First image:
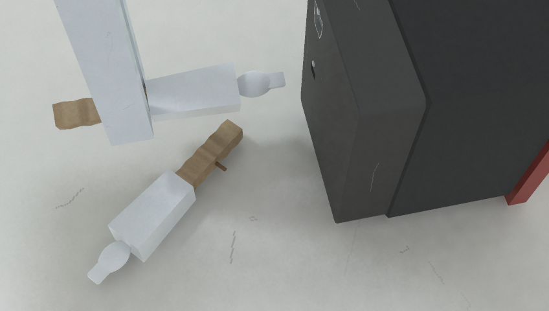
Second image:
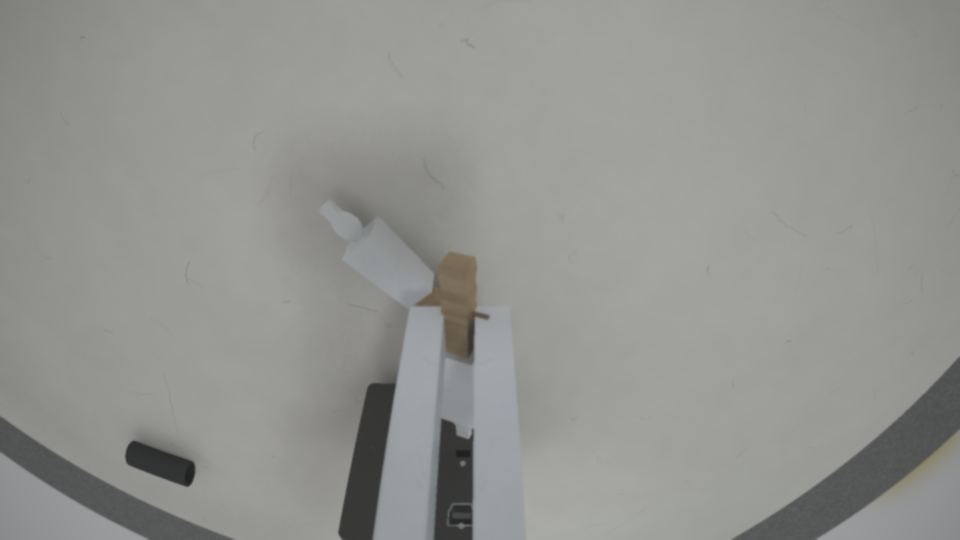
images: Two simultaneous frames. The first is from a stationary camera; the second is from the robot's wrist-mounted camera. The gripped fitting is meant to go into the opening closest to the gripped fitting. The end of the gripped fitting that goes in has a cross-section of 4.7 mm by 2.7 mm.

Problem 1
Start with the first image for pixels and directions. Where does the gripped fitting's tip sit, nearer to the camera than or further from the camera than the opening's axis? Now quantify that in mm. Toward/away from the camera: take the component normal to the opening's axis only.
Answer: 2.1 mm further
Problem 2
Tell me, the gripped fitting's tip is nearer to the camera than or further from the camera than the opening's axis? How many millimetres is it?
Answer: 2.1 mm further
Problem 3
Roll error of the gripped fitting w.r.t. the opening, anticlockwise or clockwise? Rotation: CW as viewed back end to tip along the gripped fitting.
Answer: Clockwise
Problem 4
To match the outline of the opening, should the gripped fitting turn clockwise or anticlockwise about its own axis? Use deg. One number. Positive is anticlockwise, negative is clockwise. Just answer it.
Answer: 21.6
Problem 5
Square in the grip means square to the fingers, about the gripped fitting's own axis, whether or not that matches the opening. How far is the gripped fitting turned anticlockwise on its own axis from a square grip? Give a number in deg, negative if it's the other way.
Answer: -21.6
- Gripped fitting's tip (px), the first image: (284, 79)
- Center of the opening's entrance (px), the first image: (313, 71)
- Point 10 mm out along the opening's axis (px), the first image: (283, 76)
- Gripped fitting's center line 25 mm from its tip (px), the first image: (210, 91)
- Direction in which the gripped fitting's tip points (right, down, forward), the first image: [0.98, -0.18, 0.11]
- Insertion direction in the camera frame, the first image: [0.98, -0.18, 0.11]
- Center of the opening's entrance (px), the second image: (463, 453)
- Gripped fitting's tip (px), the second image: (464, 434)
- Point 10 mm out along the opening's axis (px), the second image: (462, 439)
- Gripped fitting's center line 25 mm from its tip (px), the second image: (462, 391)
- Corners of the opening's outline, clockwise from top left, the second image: (456, 449), (470, 449), (470, 457), (455, 457)
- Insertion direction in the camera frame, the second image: [0.00, 0.81, 0.58]
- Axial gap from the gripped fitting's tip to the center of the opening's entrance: 9.7 mm
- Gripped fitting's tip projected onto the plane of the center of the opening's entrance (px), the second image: (464, 448)
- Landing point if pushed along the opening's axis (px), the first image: (312, 74)
